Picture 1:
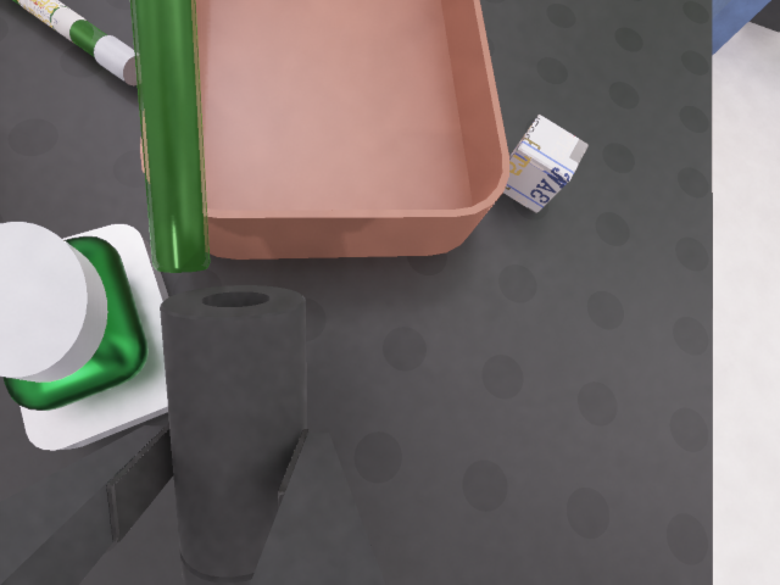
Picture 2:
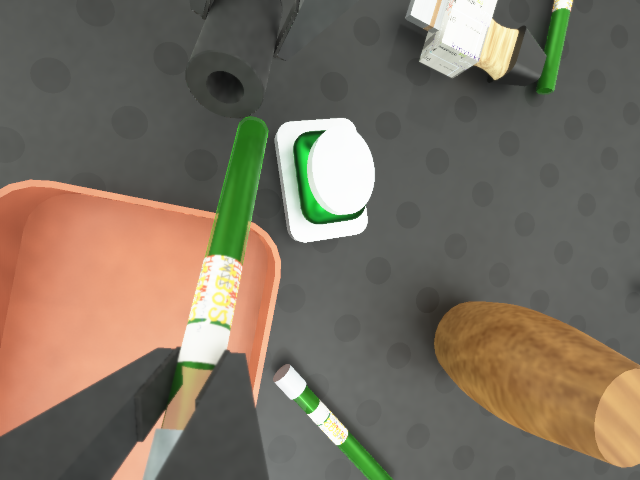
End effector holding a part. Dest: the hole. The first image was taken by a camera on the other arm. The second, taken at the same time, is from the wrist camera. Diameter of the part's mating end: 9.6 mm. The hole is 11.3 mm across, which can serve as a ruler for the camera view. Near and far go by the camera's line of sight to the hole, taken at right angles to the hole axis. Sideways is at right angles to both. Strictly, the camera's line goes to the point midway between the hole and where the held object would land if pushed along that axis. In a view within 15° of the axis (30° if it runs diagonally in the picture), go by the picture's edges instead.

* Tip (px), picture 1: (182, 268)
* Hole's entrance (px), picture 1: (236, 298)
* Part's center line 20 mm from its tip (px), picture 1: (174, 155)
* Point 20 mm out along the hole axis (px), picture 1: (231, 179)
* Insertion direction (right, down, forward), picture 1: [-0.04, 0.97, 0.22]
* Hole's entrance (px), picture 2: (225, 88)
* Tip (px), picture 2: (253, 127)
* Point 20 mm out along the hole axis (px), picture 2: (210, 135)
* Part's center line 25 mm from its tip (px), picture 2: (240, 187)
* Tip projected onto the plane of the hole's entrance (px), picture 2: (255, 119)
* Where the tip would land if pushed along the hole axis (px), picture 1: (183, 288)
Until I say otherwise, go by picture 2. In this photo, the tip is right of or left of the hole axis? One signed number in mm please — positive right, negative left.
+11
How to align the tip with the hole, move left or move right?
Left
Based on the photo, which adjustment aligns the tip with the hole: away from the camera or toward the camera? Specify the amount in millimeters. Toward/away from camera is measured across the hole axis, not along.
8 mm toward
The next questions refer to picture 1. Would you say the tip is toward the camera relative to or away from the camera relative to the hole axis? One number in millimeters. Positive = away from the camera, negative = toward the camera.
+11
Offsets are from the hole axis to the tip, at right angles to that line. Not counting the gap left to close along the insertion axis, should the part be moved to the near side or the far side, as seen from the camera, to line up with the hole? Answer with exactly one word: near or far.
near
